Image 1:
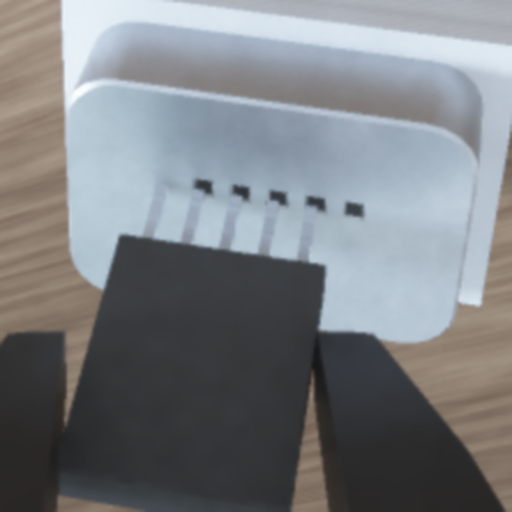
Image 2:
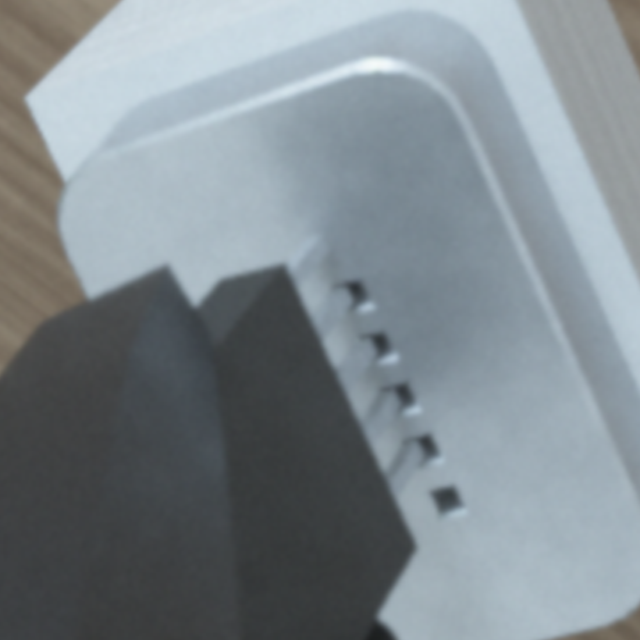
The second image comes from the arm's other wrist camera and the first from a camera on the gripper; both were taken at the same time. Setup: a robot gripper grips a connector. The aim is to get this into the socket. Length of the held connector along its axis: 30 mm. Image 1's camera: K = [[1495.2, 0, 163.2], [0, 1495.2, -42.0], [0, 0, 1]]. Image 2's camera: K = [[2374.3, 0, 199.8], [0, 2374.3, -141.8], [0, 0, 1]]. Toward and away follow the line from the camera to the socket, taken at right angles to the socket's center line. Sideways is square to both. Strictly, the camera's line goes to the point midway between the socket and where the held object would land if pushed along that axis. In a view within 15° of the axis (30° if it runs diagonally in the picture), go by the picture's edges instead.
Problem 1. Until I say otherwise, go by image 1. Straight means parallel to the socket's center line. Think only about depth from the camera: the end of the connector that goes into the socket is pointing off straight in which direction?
Toward the camera
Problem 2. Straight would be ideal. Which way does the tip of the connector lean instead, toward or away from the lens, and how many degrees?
Toward the lens, 9°
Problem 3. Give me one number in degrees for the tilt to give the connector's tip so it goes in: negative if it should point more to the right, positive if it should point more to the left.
-2°
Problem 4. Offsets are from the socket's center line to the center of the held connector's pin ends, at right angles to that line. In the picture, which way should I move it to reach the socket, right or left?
right
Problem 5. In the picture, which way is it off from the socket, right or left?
left
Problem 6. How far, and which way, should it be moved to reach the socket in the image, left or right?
3.8 mm right
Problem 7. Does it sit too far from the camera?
Yes.
